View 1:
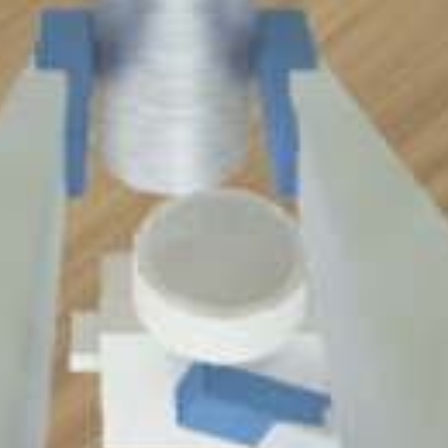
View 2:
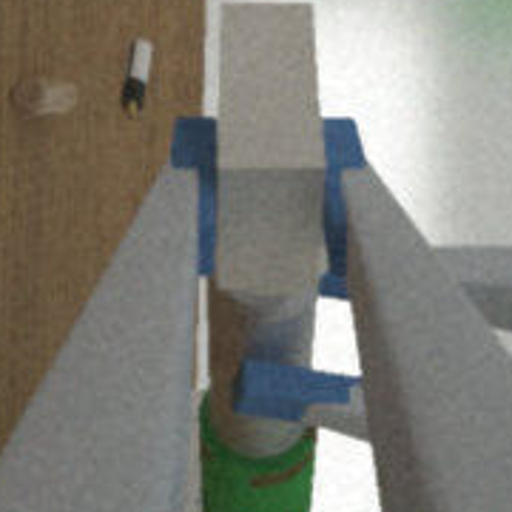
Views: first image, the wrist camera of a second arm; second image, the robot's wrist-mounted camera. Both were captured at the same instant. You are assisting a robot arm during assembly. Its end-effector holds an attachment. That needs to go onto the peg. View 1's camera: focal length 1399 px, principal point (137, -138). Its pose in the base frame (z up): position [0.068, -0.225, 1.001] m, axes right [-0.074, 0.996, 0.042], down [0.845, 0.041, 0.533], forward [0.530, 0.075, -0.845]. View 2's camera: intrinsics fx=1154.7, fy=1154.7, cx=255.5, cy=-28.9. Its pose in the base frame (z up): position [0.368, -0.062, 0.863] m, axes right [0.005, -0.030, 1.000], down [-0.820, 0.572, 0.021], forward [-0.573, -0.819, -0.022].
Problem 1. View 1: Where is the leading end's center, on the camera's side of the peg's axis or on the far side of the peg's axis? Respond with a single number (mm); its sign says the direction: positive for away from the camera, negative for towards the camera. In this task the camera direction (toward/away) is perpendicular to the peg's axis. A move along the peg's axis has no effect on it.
1
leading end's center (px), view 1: (221, 249)
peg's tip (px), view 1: (172, 149)
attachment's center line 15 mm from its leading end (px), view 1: (218, 319)
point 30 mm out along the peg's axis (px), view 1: (169, 300)
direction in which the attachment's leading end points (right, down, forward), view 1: [0.00, -0.85, -0.53]
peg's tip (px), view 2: (263, 267)
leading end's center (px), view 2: (264, 232)
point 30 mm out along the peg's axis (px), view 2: (265, 156)
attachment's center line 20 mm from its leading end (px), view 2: (266, 151)
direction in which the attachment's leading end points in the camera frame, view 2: [-0.01, 0.77, 0.63]
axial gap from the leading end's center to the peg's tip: 19 mm
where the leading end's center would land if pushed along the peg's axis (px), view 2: (262, 301)
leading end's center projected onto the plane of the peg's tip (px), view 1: (225, 149)
